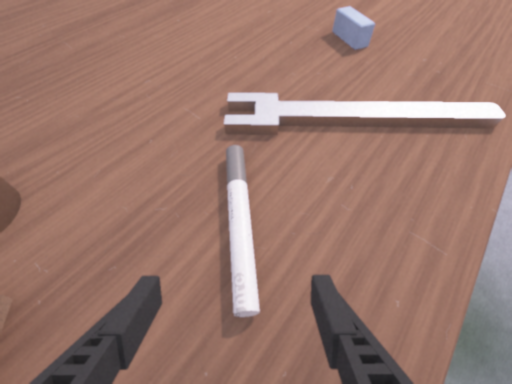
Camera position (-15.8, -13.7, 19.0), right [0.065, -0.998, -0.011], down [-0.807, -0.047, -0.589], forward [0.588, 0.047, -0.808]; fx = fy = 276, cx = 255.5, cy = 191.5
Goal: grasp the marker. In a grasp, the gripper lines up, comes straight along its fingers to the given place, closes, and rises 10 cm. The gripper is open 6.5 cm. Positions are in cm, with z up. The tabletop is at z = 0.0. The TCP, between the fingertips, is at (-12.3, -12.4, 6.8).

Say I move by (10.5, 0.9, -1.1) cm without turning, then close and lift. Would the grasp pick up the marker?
No.
